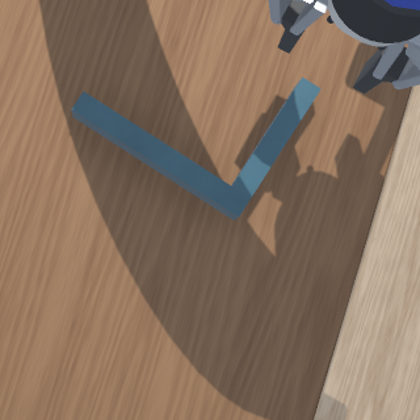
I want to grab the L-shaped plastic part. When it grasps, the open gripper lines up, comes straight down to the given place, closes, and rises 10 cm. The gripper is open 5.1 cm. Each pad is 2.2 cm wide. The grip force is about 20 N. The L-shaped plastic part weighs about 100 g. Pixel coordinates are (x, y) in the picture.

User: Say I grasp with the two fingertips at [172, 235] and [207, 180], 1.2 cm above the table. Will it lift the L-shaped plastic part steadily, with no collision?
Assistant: No.
